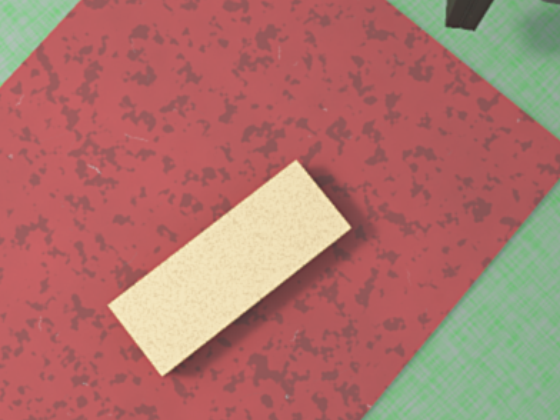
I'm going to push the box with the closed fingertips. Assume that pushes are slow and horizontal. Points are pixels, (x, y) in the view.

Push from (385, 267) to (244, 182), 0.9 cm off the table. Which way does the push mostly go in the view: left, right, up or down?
left

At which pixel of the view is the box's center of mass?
(229, 268)

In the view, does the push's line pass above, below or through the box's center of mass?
Above it

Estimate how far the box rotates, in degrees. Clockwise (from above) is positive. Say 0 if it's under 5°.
-42
